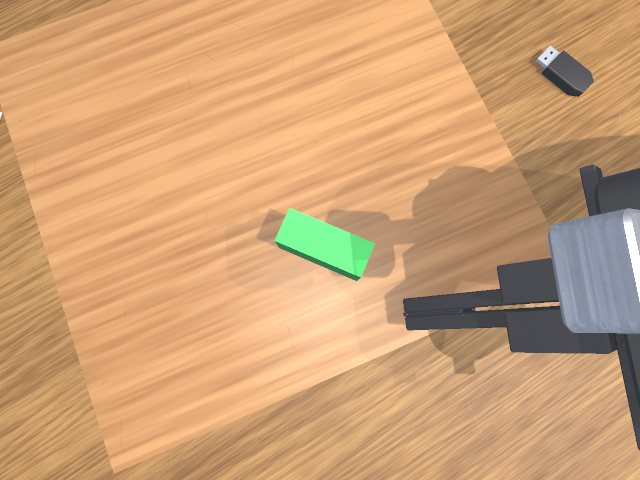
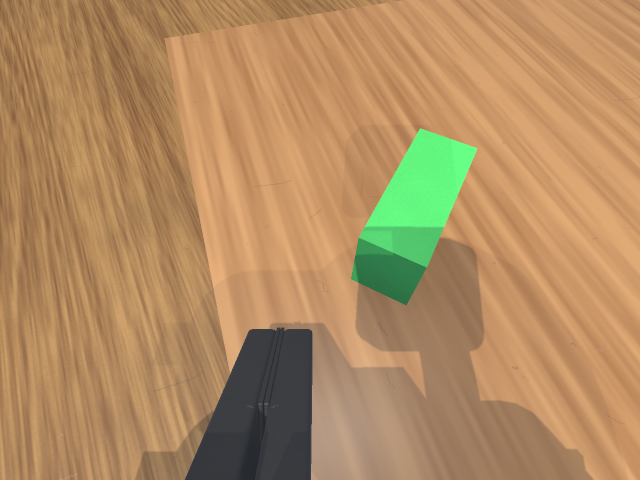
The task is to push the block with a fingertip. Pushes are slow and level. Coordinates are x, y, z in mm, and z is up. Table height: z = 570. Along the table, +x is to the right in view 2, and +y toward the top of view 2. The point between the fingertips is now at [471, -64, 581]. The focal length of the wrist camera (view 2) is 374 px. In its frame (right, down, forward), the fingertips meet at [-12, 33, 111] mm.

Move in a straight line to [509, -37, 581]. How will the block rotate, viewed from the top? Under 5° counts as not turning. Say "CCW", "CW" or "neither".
CCW

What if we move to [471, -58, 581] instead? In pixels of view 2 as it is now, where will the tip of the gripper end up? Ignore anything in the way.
[282, 330]

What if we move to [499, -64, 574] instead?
[371, 358]
